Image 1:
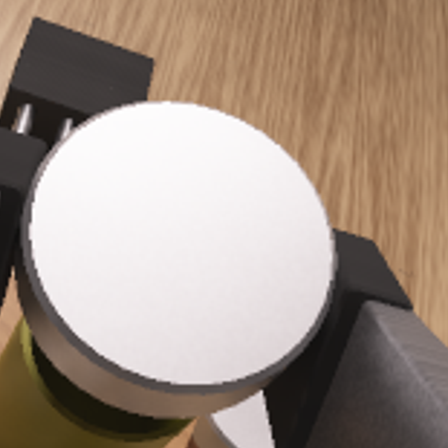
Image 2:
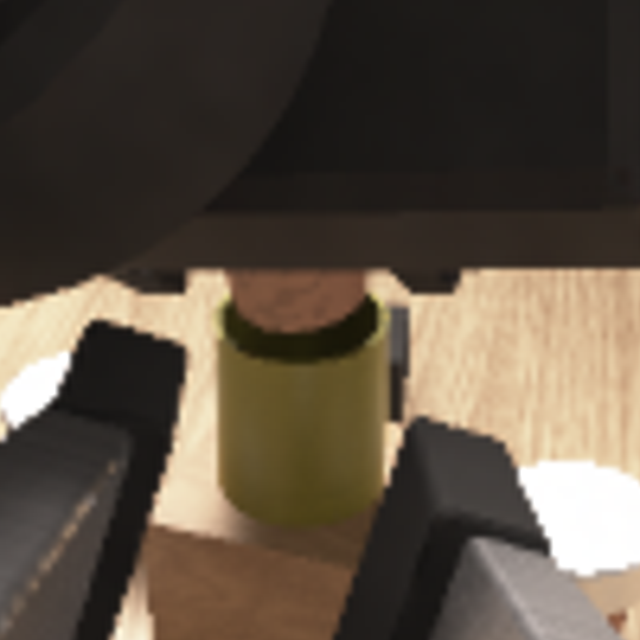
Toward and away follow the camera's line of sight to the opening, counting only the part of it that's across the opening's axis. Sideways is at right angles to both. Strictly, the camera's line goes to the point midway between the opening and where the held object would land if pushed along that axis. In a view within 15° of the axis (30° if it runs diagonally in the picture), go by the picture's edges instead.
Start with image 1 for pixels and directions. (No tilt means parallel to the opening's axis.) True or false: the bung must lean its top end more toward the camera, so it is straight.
False

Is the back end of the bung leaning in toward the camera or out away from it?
toward

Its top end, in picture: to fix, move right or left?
right

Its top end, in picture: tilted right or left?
left
